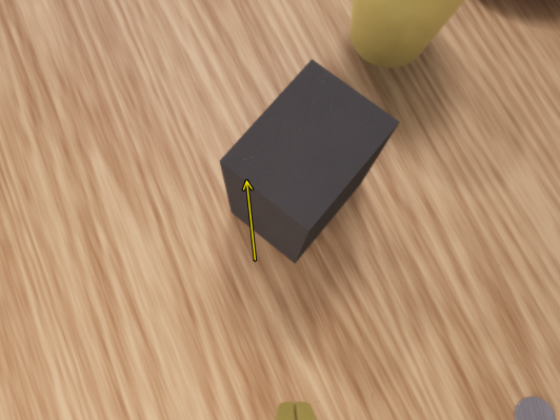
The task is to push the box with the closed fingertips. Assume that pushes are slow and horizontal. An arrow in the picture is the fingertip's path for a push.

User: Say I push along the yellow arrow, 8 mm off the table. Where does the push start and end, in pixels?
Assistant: From (255, 260) to (246, 181)

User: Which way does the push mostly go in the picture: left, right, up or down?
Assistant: up

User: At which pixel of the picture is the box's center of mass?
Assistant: (302, 174)

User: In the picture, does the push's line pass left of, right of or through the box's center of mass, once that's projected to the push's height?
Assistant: Left of it

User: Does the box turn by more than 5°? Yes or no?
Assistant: Yes
